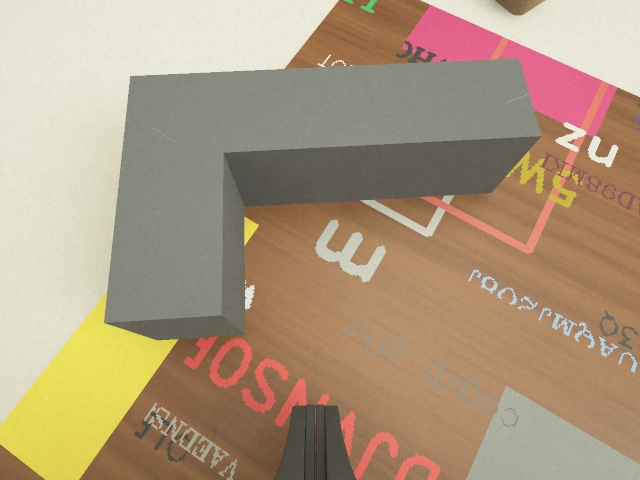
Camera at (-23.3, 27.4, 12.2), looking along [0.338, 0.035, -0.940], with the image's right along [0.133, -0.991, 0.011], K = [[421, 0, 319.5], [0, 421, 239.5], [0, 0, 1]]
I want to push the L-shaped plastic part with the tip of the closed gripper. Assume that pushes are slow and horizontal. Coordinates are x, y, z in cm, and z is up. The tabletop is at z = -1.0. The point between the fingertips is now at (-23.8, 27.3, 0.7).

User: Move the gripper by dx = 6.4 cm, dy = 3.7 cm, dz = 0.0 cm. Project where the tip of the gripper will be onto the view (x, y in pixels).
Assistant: (224, 174)

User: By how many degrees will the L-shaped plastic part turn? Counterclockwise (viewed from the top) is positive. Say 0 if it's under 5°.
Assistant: -19

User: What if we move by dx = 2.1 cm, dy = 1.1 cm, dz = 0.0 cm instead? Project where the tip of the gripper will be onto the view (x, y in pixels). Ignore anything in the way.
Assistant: (283, 325)

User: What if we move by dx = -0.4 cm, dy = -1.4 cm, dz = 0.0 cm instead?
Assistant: (368, 440)
